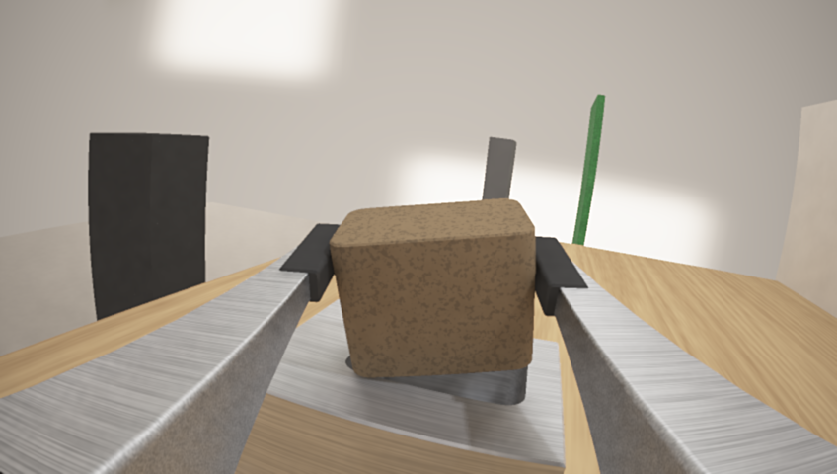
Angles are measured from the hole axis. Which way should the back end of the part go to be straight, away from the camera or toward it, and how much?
Away from the camera, 10 degrees.
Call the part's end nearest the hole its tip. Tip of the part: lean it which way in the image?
Left
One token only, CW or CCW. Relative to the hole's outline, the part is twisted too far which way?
CCW
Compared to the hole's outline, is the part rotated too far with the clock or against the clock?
against
